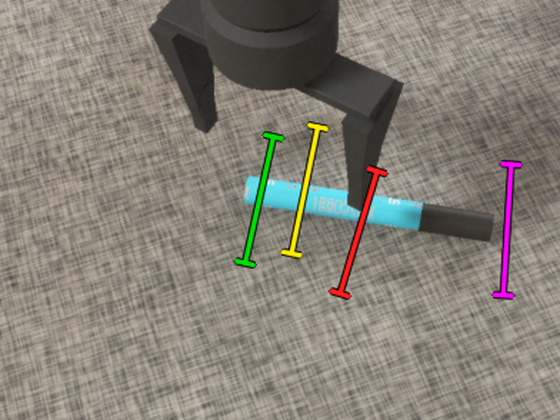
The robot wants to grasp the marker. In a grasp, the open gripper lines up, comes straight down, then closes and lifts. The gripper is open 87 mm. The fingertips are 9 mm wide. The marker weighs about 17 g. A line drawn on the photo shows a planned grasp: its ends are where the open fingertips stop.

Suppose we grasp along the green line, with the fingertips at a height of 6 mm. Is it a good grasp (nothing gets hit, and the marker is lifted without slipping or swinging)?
Yes.
